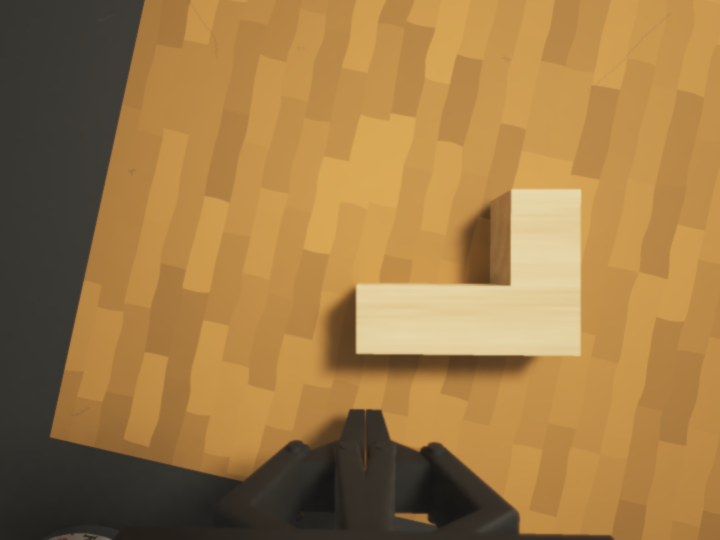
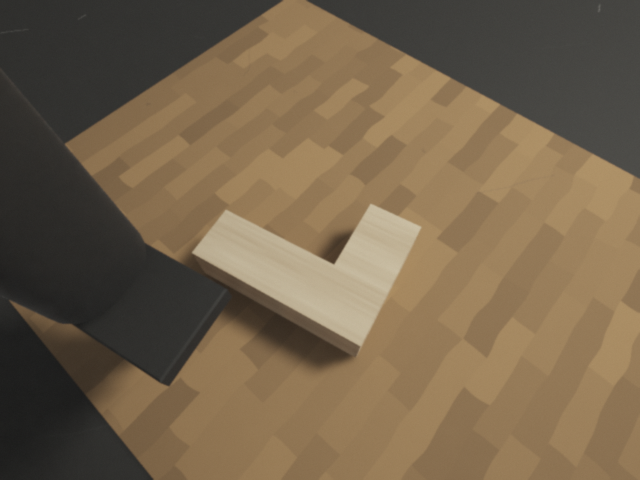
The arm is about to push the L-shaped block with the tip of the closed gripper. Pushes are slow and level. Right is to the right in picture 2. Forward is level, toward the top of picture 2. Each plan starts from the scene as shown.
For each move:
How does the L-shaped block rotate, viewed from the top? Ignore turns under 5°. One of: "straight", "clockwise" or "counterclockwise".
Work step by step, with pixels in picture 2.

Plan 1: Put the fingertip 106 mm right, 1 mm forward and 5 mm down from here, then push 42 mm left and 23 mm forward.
Center of mass: (316, 273)
Path: (415, 328) to (316, 276)
Looking along the push, its line passes 1 mm right of the center of mass.
That leaves almost no lever to turn it.
Answer: straight

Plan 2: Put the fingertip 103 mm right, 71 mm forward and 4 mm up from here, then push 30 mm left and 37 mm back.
Center of mass: (316, 273)
Path: (396, 179) to (335, 248)
The line of the push goes through the center of mass.
That leaves almost no lever to turn it.
Answer: straight

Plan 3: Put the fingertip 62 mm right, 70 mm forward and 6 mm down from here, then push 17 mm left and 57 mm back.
Center of mass: (316, 273)
Path: (312, 194) to (272, 301)
Looking along the push, its line passes 15 mm right of the center of mass.
Pushing on the right turns it counterclockwise.
Answer: counterclockwise
